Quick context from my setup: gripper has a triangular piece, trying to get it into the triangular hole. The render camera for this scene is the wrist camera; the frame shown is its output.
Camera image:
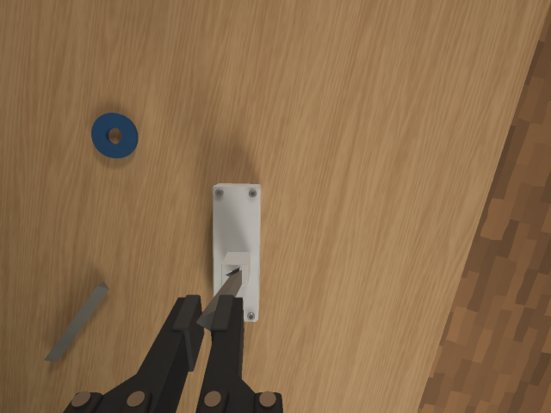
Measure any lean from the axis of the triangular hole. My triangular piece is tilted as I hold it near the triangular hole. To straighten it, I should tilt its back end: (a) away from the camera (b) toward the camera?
a
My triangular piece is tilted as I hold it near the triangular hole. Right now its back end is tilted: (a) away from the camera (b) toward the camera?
b
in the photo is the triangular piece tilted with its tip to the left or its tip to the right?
right
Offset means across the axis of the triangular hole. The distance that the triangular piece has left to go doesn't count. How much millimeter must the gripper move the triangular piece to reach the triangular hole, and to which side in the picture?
2.3 mm to the left
